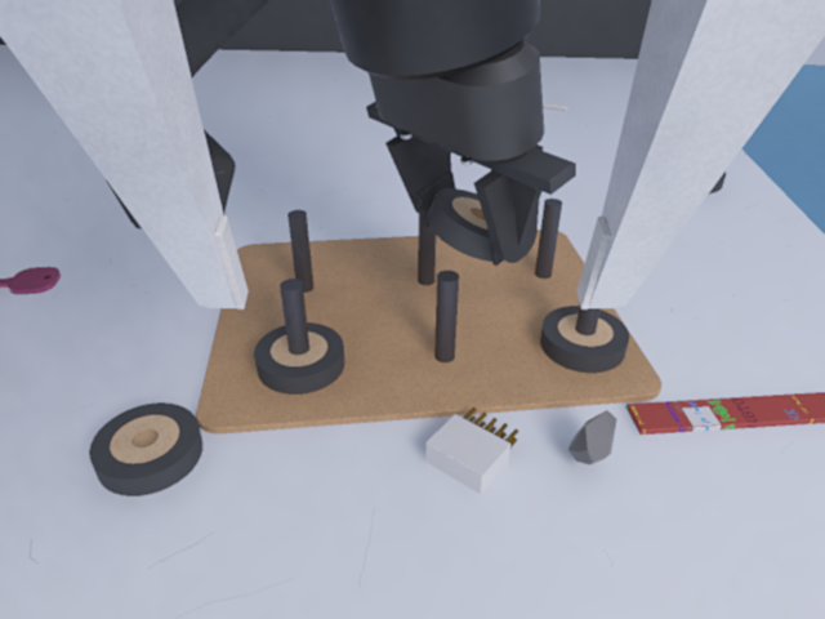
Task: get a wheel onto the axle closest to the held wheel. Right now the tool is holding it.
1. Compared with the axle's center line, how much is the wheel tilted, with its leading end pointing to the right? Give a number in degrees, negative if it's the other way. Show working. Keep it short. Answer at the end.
Leading end at (470, 234)
10 mm back along its center line: (479, 215)
If it were straight, that would be at (471, 213)
The difference has a component of 8.3 px to the right
At about 2.38 px/mm, that's 8.3 / 2.38 = 3.5 mm
Its rear end leans asin(3.5 / 10) = 20° that way, so its leading end points to the left
=> -20

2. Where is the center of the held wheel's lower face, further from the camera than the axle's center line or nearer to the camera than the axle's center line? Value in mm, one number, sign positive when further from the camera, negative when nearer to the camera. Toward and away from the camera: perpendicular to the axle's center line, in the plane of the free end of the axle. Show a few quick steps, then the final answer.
Leading end at (470, 234), axle at (448, 275)
Gap along the axis ≈ 17.0 mm
Pushed straight on, it lands at (468, 268)
Its miss has a component of 8.1 px further from the camera
Scale that way ≈ 1.18 px/mm
Offset = 8.1 / 1.18 = 6.9 mm
=> 6.9

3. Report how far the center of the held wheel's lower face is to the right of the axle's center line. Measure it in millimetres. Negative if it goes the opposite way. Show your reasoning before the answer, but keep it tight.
Leading end at (470, 234), axle at (448, 275)
Gap along the axis ≈ 17.0 mm
Pushed straight on, it lands at (468, 268)
Its miss has a component of 19.6 px to the right
Scale that way ≈ 2.26 px/mm
Offset = 19.6 / 2.26 = 8.7 mm
=> 8.7

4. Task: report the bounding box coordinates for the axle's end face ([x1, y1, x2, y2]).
[437, 269, 459, 281]

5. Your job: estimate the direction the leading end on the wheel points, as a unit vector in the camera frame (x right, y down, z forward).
[-0.35, 0.77, 0.54]
